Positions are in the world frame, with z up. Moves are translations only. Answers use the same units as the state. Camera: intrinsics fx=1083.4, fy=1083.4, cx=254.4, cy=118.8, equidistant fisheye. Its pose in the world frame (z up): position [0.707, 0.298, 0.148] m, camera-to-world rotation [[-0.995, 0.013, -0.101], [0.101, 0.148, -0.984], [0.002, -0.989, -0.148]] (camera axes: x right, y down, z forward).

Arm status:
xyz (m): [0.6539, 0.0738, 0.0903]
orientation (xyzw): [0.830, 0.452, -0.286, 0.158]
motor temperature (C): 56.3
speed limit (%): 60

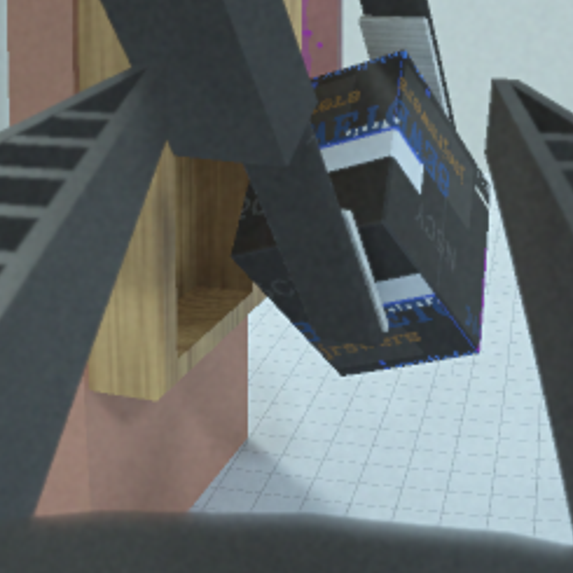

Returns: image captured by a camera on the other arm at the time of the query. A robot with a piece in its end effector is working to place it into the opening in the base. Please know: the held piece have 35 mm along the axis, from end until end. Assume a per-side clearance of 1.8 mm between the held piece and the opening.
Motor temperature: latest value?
56.3 C
